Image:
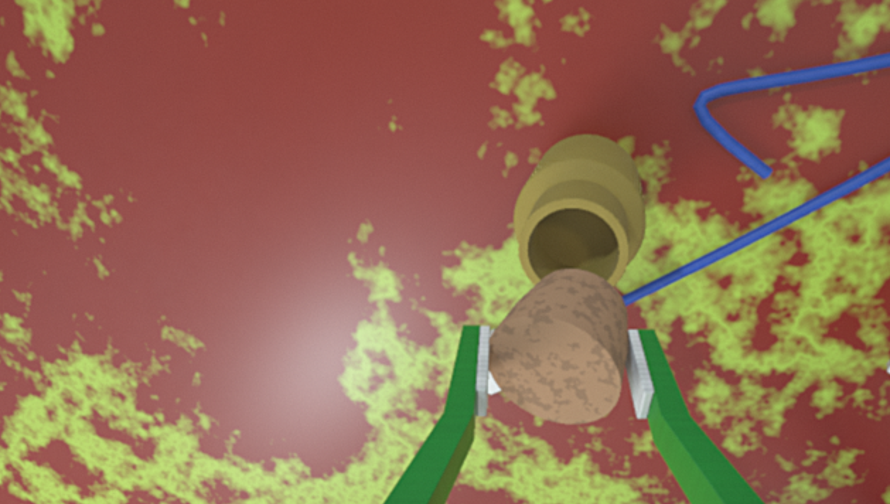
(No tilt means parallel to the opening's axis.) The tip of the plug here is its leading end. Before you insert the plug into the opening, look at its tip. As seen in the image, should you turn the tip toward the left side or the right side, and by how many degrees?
The left side, 10.0 degrees
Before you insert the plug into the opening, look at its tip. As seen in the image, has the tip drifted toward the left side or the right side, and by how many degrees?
The right side, 10.0 degrees
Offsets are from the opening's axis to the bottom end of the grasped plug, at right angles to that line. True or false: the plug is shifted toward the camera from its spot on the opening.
True
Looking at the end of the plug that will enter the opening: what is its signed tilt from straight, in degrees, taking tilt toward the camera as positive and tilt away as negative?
12.0°
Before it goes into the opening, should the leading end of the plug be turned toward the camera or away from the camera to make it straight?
away
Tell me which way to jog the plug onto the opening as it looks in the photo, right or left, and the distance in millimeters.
Left, 5.0 millimeters
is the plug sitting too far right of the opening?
yes
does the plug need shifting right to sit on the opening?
no
